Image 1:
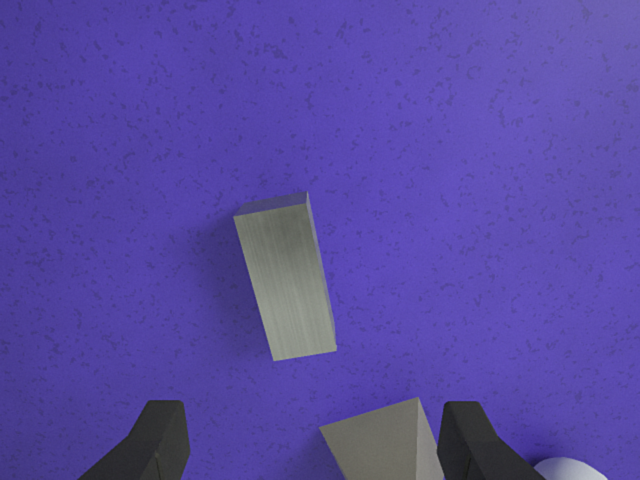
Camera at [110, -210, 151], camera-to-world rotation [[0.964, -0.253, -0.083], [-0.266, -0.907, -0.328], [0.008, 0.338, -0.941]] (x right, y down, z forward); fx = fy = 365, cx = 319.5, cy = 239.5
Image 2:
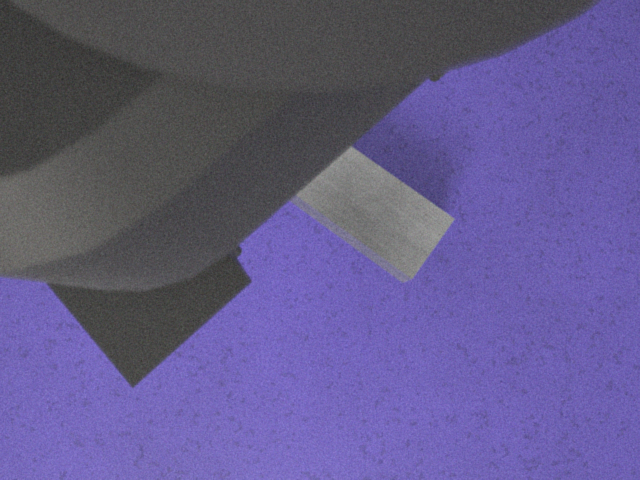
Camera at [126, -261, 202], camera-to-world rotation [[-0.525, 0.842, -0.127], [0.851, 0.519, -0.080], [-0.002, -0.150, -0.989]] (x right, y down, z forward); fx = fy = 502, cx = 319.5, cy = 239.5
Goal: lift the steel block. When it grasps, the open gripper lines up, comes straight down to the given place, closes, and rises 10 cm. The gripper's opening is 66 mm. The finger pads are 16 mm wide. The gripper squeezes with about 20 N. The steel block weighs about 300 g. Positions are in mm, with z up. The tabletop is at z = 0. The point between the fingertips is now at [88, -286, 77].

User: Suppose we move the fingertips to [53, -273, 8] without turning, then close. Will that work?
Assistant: No
